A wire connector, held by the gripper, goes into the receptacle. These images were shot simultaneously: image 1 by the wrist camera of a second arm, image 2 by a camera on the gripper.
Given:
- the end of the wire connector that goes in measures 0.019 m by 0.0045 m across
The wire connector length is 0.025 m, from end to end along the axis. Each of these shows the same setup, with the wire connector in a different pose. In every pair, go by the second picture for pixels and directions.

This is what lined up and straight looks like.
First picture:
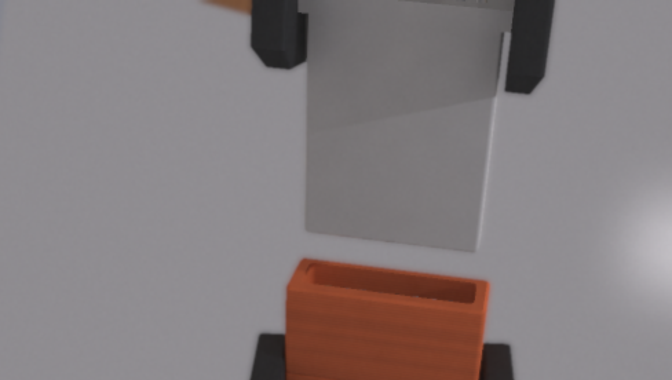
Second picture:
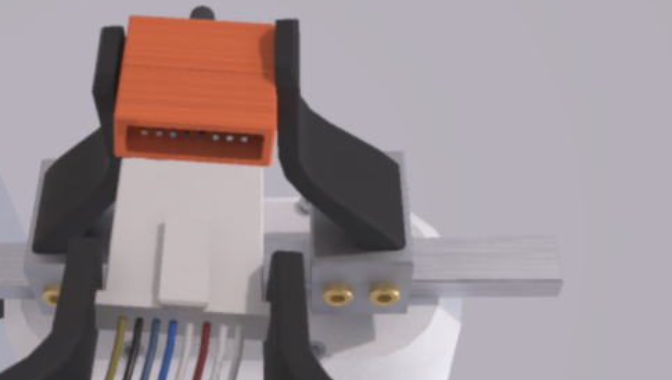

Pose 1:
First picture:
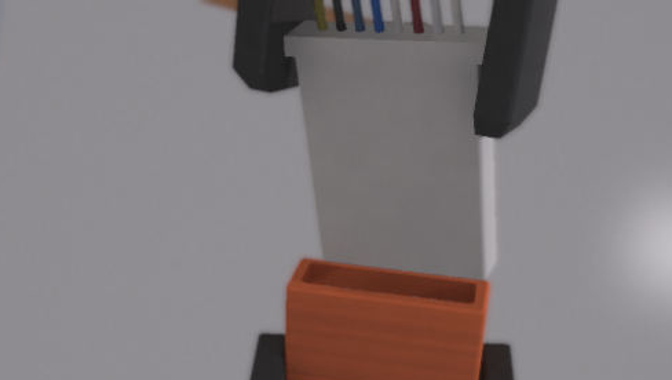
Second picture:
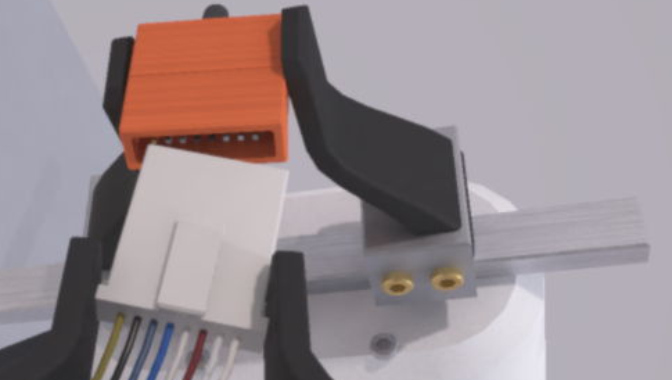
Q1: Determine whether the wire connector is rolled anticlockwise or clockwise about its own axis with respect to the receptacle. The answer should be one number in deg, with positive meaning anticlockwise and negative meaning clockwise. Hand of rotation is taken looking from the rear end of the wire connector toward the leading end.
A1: -12
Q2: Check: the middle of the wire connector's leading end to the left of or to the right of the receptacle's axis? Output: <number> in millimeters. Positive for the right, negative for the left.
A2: 2
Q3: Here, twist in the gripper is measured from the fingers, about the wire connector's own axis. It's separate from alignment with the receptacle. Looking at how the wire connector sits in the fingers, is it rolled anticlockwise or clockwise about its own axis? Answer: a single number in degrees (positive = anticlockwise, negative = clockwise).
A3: -1
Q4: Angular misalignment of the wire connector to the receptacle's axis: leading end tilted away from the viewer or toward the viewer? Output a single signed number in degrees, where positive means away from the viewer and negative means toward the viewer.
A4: -5
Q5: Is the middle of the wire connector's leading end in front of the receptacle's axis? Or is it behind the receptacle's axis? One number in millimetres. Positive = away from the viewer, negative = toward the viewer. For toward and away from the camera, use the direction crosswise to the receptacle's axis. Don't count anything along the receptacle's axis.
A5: 0
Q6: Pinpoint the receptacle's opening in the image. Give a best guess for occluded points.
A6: (203, 147)
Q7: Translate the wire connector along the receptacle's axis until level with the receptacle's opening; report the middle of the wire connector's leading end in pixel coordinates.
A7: (218, 150)
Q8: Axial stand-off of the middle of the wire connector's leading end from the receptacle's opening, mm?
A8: 3 mm

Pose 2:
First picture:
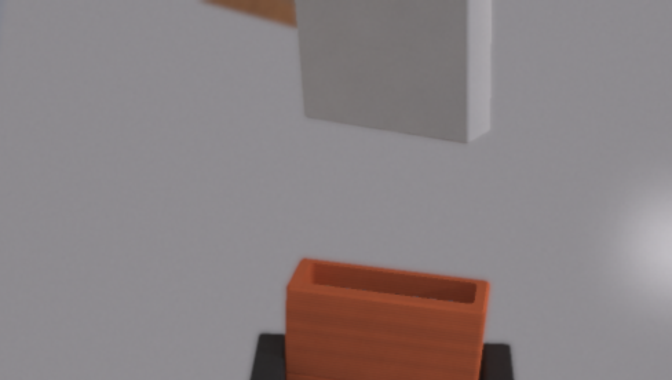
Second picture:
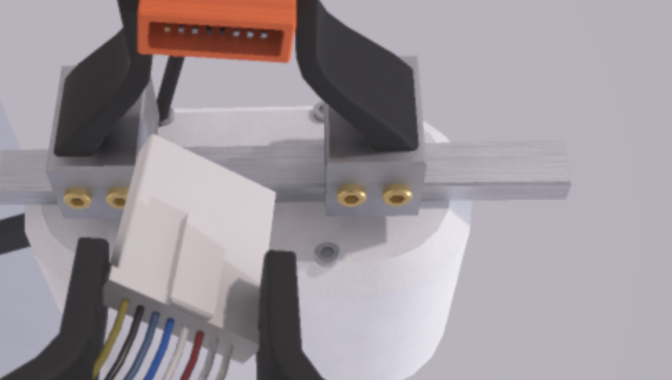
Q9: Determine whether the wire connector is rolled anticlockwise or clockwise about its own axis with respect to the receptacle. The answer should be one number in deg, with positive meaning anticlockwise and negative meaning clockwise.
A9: -25
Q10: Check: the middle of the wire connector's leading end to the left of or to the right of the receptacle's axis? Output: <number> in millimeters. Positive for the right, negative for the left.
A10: 0
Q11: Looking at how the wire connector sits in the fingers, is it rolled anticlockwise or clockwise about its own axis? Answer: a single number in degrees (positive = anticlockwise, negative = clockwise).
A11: -25
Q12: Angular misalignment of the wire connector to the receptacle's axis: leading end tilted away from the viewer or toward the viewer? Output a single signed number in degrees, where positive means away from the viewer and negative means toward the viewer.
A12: 2
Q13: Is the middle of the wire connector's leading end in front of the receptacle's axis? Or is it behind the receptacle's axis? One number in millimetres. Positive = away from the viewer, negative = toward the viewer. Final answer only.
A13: 6
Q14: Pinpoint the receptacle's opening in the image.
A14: (215, 39)
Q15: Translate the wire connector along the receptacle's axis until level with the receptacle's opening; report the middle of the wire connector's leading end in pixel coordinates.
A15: (213, 69)
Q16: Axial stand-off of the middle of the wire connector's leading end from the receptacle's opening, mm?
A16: 20 mm

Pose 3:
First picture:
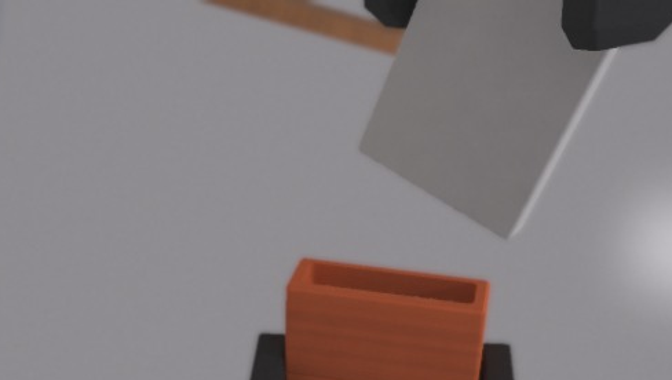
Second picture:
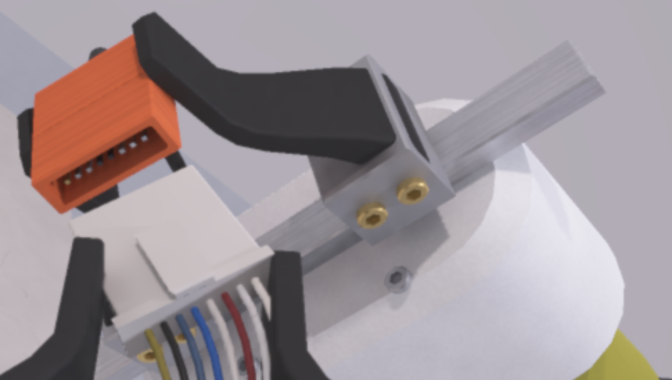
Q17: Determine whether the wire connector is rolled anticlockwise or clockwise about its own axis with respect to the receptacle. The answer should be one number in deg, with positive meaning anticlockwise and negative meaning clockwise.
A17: -18
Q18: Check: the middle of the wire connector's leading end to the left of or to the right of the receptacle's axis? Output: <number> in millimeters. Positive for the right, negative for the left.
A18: 4
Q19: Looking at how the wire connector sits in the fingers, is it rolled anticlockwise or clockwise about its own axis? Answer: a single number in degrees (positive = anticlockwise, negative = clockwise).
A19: 20
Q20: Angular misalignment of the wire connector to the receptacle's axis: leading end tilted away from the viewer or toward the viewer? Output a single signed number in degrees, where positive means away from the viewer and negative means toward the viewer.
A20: 10
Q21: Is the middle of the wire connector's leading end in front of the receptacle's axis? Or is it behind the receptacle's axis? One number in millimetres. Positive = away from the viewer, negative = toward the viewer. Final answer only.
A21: -2
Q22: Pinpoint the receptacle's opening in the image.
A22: (105, 167)
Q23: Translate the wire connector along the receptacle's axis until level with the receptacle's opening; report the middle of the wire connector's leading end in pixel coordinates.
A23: (130, 152)
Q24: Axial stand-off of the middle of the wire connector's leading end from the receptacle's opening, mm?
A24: 12 mm
